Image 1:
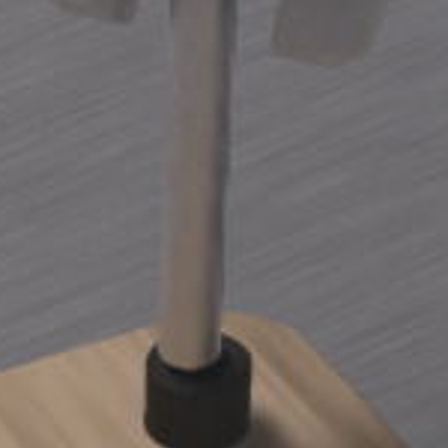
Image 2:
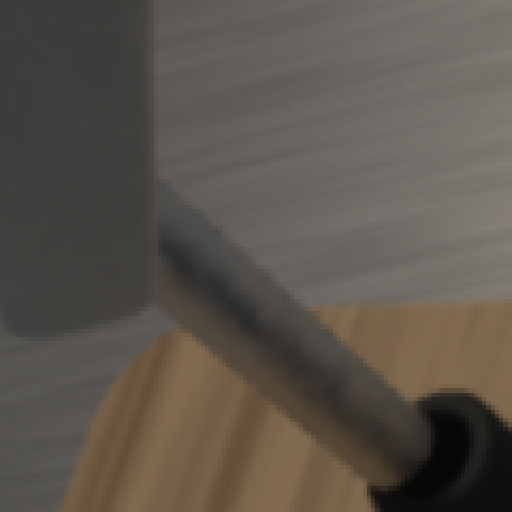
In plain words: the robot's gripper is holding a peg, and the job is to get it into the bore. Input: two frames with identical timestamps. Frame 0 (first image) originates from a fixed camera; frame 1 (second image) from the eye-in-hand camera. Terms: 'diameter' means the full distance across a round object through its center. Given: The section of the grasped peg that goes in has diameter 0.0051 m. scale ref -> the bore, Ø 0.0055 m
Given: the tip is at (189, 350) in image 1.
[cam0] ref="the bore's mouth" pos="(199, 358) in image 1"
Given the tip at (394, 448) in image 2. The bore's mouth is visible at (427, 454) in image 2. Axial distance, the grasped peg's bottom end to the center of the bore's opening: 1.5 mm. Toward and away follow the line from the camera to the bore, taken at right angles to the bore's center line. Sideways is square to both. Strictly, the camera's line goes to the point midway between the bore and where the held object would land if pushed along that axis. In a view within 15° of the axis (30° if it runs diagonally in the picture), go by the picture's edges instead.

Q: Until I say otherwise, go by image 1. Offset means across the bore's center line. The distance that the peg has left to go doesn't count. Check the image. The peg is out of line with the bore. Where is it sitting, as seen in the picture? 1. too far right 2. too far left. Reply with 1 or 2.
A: 2
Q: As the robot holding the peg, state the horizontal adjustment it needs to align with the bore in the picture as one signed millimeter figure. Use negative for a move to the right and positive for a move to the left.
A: -1 mm
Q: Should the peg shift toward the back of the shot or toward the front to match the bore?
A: Toward the back
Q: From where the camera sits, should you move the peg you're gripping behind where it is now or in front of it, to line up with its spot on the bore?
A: Behind
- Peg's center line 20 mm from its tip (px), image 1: (198, 145)
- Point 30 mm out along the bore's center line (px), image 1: (213, 44)
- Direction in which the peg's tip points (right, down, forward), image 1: [0.08, 0.73, 0.68]
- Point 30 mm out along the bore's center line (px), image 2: (97, 163)
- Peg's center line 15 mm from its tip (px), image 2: (240, 314)
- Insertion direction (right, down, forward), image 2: [0.49, 0.42, 0.77]
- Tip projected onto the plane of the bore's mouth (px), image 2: (409, 460)
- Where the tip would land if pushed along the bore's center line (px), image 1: (188, 364)
